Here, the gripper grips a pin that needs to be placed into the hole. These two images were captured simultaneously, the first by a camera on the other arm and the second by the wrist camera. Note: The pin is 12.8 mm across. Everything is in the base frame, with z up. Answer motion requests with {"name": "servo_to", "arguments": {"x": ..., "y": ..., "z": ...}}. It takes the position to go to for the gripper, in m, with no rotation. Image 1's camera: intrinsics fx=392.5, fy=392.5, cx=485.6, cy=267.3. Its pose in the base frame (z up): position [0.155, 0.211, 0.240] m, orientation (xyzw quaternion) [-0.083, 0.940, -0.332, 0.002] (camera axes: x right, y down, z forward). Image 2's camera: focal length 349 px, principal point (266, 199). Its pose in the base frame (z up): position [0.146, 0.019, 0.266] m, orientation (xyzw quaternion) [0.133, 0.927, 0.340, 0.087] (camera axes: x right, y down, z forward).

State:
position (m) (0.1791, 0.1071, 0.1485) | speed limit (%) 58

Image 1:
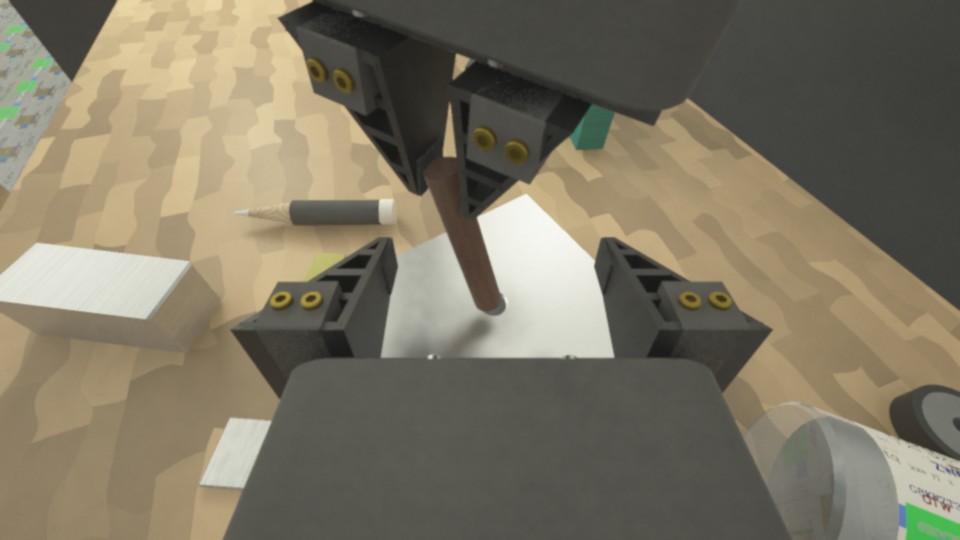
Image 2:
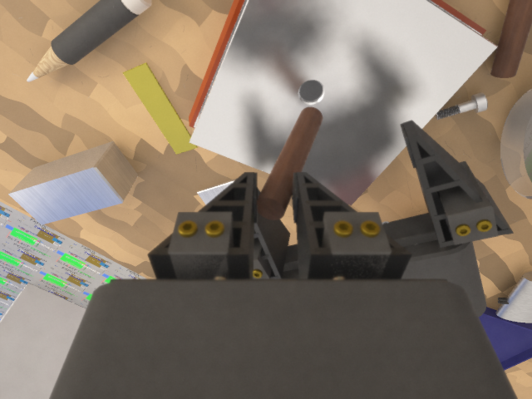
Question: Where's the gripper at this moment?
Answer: (0.1791, 0.1071, 0.1485)

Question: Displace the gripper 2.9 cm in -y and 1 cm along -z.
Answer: {"name": "servo_to", "arguments": {"x": 0.1791, "y": 0.0781, "z": 0.1385}}
